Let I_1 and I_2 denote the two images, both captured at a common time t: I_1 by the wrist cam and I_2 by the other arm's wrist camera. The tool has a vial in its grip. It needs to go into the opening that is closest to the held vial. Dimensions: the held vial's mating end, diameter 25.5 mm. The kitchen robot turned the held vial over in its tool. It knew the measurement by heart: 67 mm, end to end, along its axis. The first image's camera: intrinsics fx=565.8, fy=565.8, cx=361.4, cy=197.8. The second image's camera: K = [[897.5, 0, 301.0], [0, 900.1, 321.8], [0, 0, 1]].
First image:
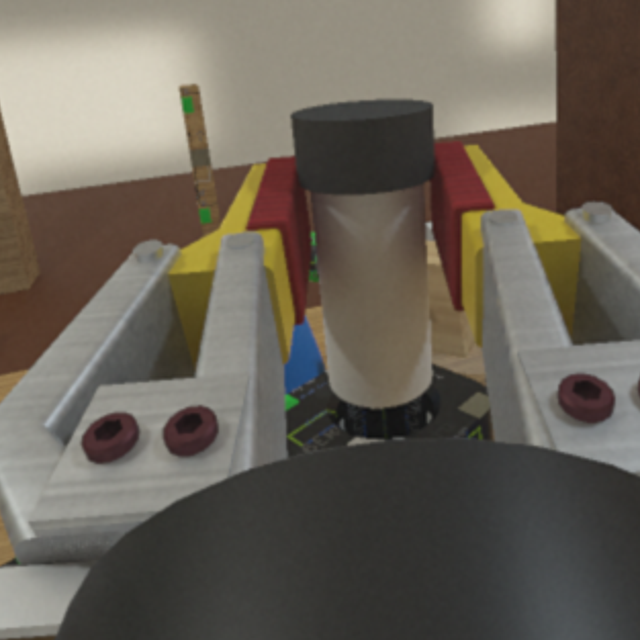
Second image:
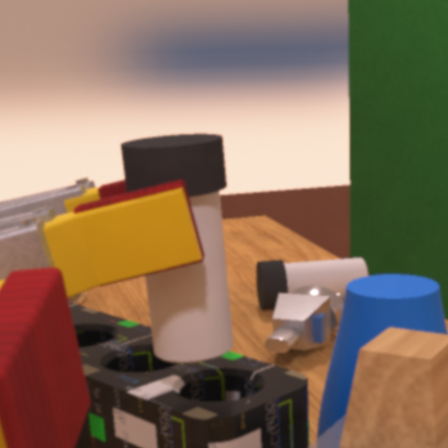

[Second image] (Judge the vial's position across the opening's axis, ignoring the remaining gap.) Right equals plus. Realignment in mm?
7.4 mm

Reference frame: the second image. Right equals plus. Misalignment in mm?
-7.4 mm

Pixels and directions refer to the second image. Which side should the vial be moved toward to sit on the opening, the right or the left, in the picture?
right

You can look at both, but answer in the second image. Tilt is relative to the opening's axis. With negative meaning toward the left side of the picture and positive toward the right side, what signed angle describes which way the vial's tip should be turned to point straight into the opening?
-2°
